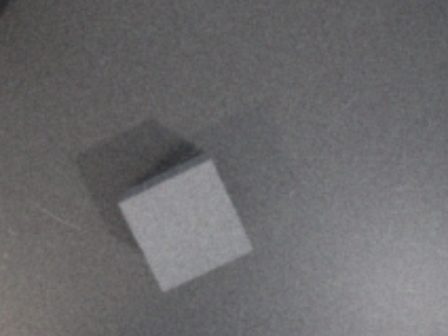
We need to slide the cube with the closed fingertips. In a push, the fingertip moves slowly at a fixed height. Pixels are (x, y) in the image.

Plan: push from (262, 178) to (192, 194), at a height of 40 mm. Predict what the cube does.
It slides, and turns counterclockwise by about 25° (seen from above).
